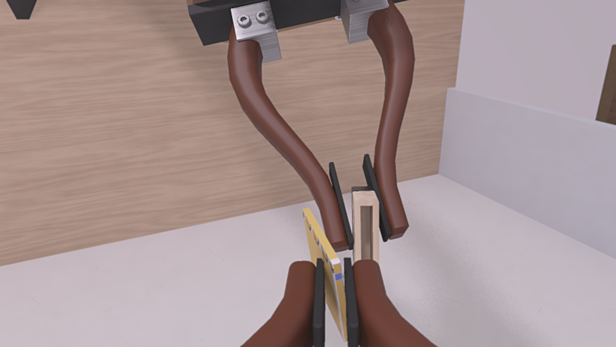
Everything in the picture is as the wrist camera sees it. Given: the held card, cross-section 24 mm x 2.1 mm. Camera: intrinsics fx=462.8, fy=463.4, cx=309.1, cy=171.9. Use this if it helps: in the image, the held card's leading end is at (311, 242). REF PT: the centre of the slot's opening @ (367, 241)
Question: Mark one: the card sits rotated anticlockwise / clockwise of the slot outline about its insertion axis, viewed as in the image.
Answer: anticlockwise
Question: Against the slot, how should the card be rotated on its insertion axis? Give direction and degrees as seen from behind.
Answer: Clockwise 8°
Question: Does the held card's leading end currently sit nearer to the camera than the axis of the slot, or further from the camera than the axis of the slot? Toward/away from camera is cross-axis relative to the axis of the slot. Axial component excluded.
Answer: nearer
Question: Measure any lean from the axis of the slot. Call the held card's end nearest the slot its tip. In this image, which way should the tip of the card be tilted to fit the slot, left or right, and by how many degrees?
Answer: Right, 15 degrees
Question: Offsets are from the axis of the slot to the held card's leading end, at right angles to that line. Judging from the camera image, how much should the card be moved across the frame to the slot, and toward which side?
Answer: 18.4 mm toward the right
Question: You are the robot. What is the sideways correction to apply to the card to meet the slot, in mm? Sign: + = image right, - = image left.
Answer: +18.4 mm
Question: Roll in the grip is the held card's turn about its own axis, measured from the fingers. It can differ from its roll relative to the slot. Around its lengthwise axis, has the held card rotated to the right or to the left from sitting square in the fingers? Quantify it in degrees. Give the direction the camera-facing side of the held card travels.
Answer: left, 6 degrees
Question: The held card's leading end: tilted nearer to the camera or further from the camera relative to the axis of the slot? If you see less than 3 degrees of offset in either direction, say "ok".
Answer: nearer
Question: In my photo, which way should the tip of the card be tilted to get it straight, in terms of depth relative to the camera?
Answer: Away from the camera
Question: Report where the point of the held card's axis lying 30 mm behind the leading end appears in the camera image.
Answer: (340, 299)
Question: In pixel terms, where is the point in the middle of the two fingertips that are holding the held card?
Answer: (334, 280)
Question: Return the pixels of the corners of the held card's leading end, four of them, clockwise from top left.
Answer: (301, 208), (308, 207), (320, 273), (313, 275)
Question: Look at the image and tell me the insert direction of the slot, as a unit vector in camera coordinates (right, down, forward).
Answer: [0.04, -0.19, 0.98]
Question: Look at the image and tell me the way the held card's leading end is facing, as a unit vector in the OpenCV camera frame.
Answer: [-0.24, -0.33, 0.91]
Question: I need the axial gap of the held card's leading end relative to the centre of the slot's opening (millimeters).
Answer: 20.1 mm
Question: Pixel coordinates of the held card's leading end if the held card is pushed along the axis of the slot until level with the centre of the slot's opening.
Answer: (313, 223)
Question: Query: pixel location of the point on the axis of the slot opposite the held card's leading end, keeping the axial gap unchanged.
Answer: (372, 263)
